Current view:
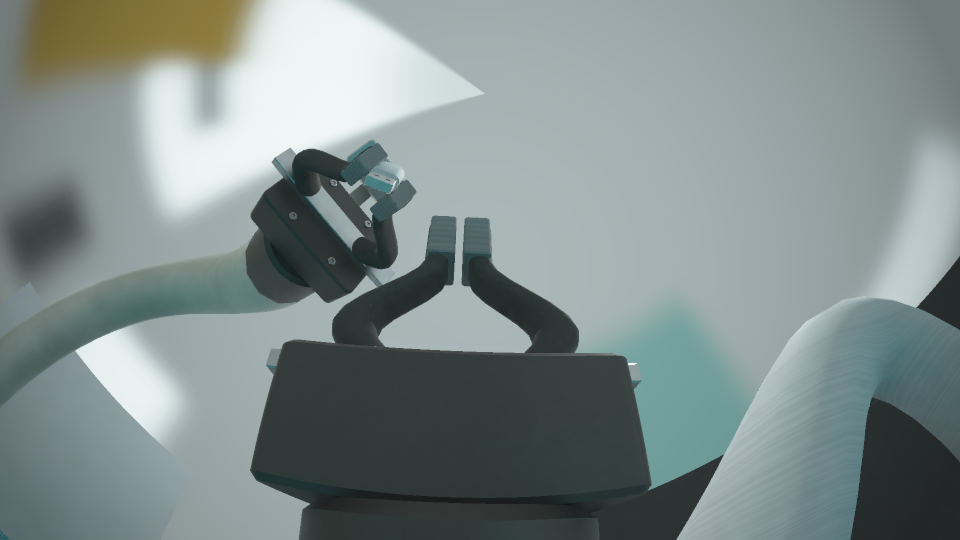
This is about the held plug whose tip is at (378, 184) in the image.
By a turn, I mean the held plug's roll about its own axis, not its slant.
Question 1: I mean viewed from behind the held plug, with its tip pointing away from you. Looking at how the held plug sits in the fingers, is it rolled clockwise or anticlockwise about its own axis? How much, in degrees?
clockwise, 30°
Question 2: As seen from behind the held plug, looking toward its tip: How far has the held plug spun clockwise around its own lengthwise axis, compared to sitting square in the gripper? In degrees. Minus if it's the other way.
+30
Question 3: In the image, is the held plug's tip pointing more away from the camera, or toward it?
toward
